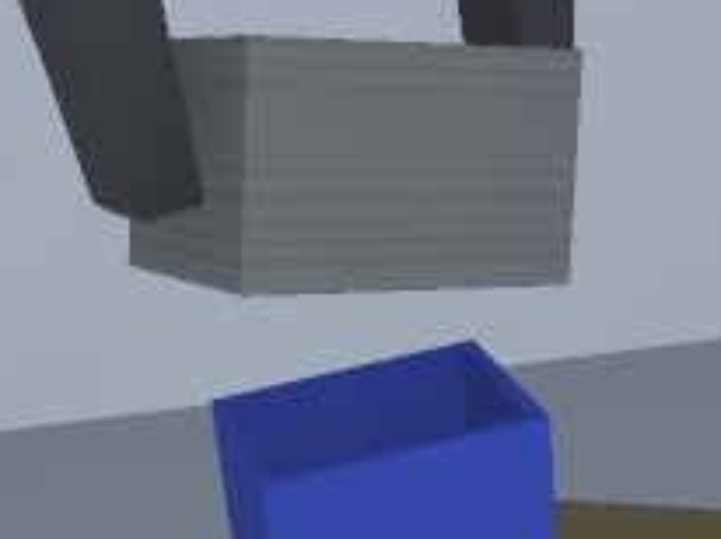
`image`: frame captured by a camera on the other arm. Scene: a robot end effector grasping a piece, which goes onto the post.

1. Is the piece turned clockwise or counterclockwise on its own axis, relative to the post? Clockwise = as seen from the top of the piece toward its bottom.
counterclockwise
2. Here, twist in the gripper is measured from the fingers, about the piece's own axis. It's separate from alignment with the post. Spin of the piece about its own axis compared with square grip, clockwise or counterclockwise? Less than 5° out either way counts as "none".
none
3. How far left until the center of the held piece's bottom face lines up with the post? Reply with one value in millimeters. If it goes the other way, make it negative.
-1.6
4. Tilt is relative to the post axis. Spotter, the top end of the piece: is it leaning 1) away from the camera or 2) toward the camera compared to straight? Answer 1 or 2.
1
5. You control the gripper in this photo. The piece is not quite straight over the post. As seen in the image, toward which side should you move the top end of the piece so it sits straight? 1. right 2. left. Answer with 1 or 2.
2
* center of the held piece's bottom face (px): (343,275)
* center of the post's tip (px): (374,408)
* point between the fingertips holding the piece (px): (347,145)
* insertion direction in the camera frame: [0.13, 0.89, 0.44]
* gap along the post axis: 14.3 mm
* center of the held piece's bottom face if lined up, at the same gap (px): (360,279)
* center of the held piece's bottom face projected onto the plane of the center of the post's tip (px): (357,403)
